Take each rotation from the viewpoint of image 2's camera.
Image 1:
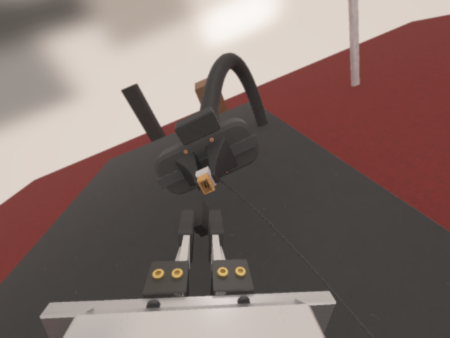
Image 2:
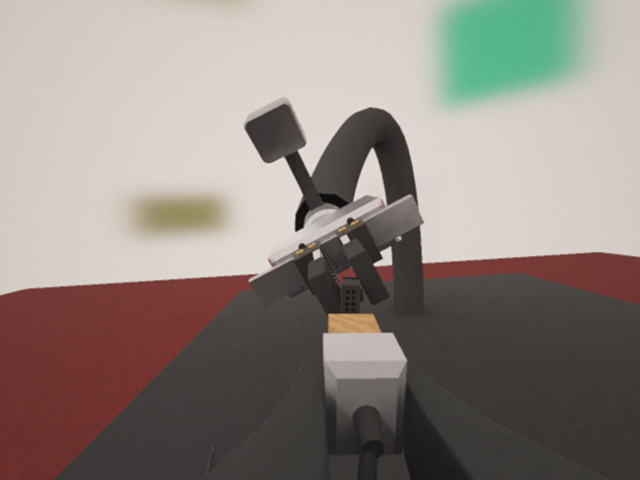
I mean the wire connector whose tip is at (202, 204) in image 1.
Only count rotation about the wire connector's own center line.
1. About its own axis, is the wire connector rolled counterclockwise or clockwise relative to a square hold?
clockwise
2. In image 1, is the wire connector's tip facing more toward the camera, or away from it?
away
